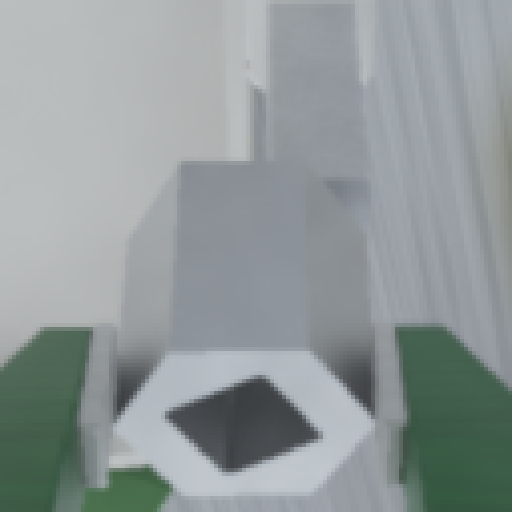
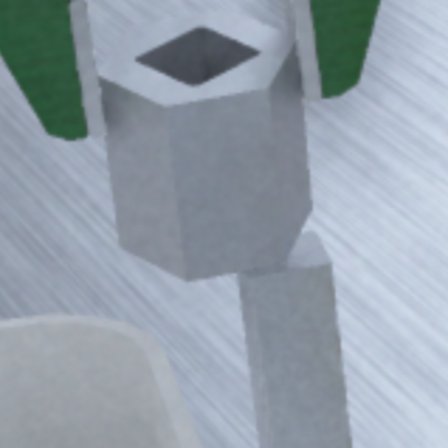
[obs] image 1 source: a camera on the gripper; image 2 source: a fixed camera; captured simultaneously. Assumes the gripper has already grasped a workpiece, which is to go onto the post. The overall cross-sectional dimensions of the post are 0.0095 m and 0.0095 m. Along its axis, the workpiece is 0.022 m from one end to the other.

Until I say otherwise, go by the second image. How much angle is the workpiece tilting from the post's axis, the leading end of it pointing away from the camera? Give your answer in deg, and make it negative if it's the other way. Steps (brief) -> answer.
Leading end at (217, 230)
20 mm back along its center line: (199, 72)
If it were straight, that would be at (195, 61)
The difference has a component of 9.4 px toward the camera
At about 3.27 px/mm, that's 9.4 / 3.27 = 2.9 mm
Its back end leans asin(2.9 / 20) = 8° that way, so its leading end points away from the camera
So: 8
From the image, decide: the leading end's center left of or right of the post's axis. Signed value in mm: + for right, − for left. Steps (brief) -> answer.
Leading end at (217, 230), post at (282, 253)
Gap along the axis ≈ 3.6 mm
Pushed straight on, it lands at (221, 260)
Its miss has a component of 61.0 px left
Scale that way ≈ 9.1 px/mm
Offset = 61.0 / 9.1 = 6.7 mm
So: -6.7
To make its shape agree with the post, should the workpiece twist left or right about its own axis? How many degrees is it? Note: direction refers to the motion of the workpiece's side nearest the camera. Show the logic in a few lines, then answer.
Across its leading end, its midline runs from (152, 266) to (279, 195)
Matched to the post, that would run from (132, 245) to (300, 215)
So it's rolled about 32° right
So: 32° left
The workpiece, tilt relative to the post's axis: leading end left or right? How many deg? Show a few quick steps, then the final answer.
Leading end at (217, 230)
20 mm back along its center line: (199, 72)
If it were straight, that would be at (195, 61)
The difference has a component of 3.1 px right
At about 9.47 px/mm, that's 3.1 / 9.47 = 0.3 mm
Its back end leans asin(0.3 / 20) = 1° that way, so its leading end points left
So: 1° left
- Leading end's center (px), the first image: (246, 234)
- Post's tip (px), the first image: (318, 221)
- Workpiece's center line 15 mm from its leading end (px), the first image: (244, 360)
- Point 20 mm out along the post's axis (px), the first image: (324, 364)
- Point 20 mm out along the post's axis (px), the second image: (262, 87)
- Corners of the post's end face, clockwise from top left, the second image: (232, 244), (315, 229), (332, 262), (247, 278)
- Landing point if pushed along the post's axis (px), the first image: (247, 211)
